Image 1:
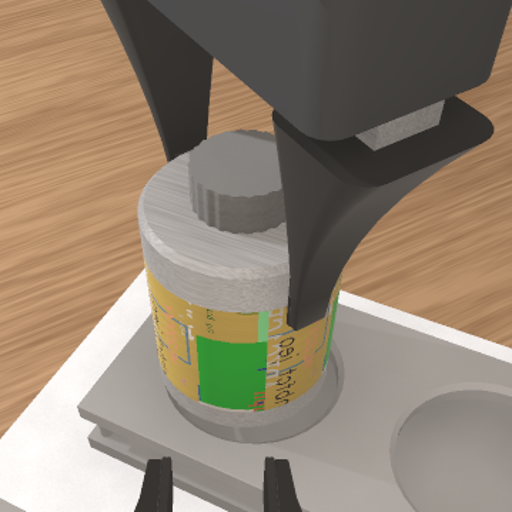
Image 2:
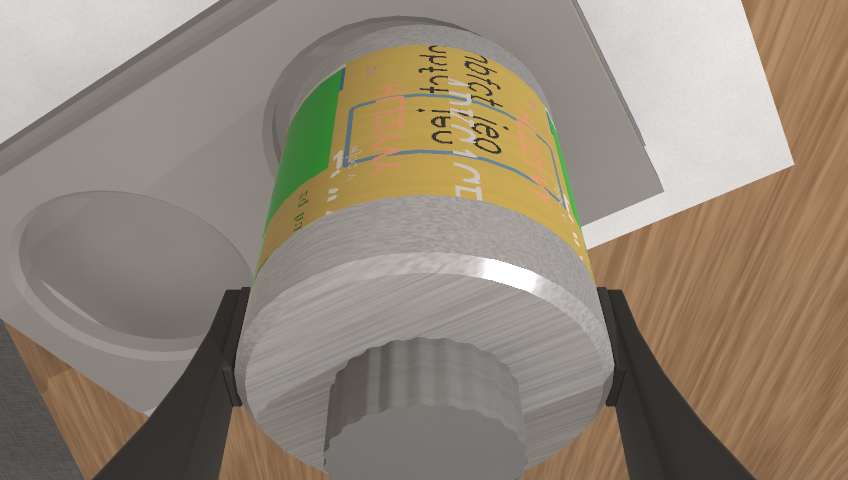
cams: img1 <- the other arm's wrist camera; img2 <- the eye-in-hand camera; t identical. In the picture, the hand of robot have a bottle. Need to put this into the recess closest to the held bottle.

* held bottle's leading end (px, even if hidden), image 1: [243, 362]
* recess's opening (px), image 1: [253, 367]
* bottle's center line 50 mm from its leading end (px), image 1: [243, 259]
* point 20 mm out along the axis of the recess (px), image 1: [254, 331]
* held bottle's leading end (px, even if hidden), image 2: [421, 143]
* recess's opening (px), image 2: [404, 149]
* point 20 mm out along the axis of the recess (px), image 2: [402, 201]
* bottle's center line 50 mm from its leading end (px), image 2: [423, 296]
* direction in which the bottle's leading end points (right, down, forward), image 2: [-0.01, -0.67, 0.74]
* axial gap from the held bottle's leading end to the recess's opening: 0.4 mm
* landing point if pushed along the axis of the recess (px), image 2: [421, 142]
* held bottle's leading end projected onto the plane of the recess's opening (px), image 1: [243, 362]
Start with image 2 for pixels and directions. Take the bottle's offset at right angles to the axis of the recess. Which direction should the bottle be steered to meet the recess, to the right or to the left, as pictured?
It should be steered to the left.
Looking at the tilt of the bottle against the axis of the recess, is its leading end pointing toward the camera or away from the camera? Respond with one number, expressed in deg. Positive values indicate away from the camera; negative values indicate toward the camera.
-0.3
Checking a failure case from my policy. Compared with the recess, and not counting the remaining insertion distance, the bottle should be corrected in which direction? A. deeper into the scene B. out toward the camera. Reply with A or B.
A
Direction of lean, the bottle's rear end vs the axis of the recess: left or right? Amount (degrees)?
right, 0.3°
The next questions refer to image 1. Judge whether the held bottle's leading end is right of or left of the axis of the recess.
left
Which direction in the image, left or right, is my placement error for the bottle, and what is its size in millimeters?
Left, 3.8 mm
